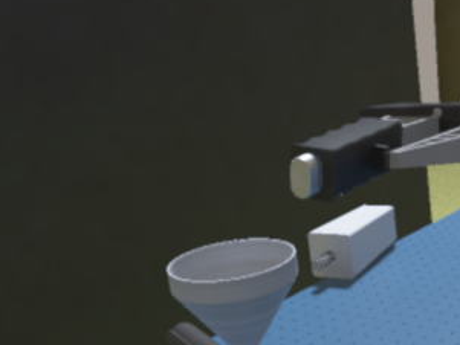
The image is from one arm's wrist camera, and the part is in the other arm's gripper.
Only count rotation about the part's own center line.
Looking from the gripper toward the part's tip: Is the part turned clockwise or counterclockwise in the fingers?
Counterclockwise
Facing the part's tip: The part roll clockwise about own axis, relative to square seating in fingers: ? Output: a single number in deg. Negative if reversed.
7.1
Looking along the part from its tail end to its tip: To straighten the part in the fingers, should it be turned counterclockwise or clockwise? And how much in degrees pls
7.1° clockwise
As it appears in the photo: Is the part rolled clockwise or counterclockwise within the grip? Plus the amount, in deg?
7.1° clockwise
